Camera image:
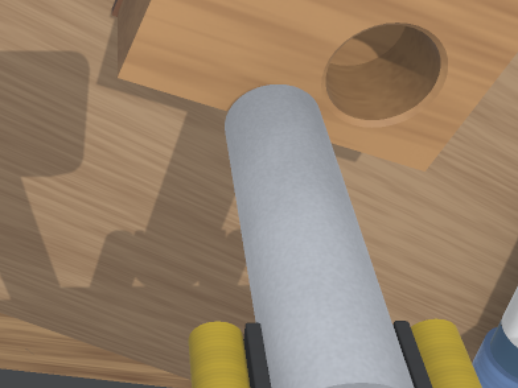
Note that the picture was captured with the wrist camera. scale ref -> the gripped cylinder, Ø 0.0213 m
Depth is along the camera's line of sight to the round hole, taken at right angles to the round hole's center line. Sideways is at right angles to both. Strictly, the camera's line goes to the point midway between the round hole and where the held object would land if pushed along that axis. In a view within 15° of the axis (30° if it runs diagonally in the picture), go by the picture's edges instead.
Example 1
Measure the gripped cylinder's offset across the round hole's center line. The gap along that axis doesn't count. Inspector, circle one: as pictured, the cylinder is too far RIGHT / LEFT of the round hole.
Left
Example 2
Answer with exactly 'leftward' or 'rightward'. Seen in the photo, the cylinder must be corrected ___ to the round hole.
rightward
